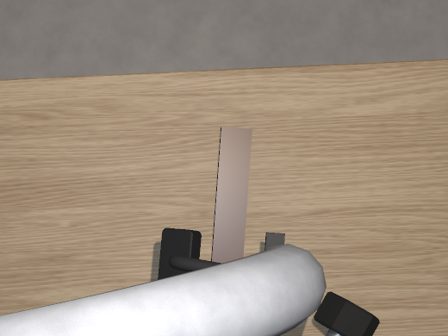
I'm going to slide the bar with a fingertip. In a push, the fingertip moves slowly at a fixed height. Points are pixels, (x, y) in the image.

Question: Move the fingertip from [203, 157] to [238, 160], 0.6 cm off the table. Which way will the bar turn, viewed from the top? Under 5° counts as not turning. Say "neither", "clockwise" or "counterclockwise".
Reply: clockwise
